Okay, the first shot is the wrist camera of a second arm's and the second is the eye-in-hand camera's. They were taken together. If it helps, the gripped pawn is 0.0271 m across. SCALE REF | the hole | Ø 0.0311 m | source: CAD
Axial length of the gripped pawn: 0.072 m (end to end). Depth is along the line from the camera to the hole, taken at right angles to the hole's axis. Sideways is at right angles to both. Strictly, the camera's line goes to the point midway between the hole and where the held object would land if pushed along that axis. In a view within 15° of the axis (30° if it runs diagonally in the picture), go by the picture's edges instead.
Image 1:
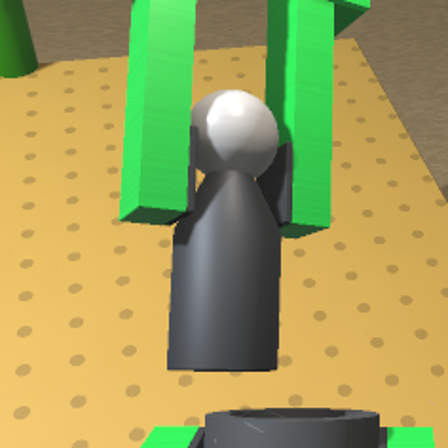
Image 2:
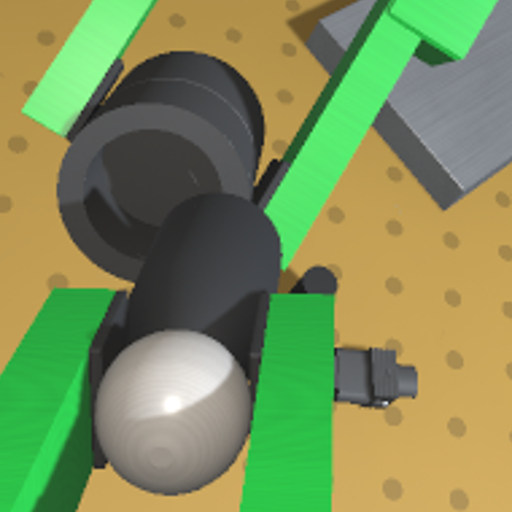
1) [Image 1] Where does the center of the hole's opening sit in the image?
(293, 413)

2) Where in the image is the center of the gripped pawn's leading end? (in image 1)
(223, 370)

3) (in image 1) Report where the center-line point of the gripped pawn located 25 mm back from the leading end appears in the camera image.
(226, 270)

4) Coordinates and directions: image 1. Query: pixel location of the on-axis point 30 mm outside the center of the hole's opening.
(295, 292)

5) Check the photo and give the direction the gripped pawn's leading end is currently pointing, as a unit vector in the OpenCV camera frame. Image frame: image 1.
[-0.01, 0.99, -0.15]

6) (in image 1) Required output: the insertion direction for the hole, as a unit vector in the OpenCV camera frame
[0.00, 0.99, -0.15]

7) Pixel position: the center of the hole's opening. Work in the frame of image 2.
(152, 196)

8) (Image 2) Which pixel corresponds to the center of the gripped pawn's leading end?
(218, 251)

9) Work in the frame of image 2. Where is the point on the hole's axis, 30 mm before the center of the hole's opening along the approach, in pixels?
(125, 252)

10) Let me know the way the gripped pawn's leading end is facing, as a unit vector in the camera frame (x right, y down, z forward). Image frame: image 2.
[0.03, -0.23, 0.97]

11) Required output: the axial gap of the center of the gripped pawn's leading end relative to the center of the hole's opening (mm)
10

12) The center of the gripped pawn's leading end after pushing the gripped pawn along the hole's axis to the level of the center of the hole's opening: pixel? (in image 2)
(224, 232)

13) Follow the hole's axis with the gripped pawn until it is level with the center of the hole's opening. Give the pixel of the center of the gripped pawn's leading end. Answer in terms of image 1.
(221, 413)

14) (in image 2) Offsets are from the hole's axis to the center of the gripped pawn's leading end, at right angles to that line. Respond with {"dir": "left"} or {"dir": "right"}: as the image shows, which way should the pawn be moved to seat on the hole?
{"dir": "left"}

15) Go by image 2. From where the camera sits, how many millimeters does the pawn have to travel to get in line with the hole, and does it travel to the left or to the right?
18 mm, to the left
